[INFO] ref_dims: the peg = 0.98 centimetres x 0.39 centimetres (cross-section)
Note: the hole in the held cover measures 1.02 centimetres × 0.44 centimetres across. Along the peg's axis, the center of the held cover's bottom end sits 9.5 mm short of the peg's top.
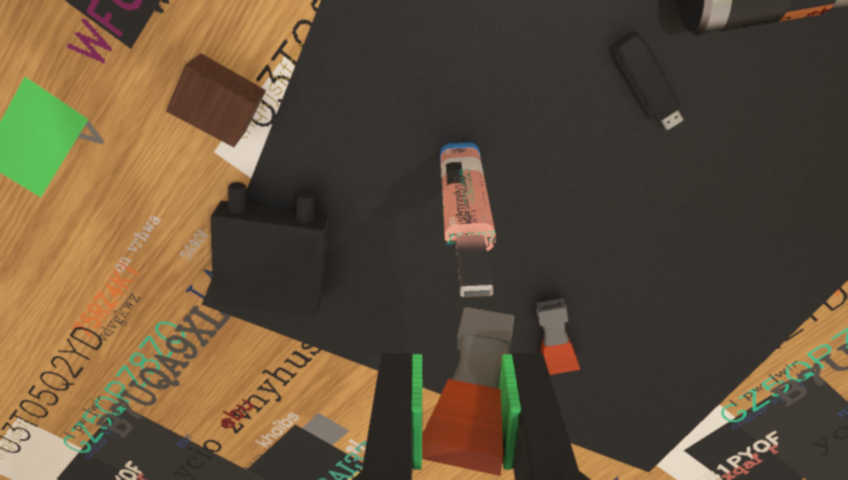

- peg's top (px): (476,293)
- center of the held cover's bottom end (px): (488,319)
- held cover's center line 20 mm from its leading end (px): (476,378)
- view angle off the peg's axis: 36°
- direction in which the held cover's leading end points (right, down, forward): [0.23, -0.70, 0.68]
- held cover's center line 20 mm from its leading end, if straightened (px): (495,367)
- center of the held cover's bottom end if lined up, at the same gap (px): (479,312)
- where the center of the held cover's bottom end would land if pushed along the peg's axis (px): (485,300)
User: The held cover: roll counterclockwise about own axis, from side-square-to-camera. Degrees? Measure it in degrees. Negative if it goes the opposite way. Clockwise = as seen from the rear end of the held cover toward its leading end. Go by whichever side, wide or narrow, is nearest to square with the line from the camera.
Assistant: 4
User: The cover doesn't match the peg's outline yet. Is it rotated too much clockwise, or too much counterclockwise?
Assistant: It's rotated too much clockwise.
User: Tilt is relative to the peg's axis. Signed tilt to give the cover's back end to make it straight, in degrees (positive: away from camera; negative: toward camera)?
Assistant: -13°
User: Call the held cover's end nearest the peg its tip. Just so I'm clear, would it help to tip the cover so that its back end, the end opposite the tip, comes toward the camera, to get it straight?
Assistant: Yes
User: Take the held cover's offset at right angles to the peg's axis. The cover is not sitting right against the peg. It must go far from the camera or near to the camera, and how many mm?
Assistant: Near to the camera, by 3 mm.
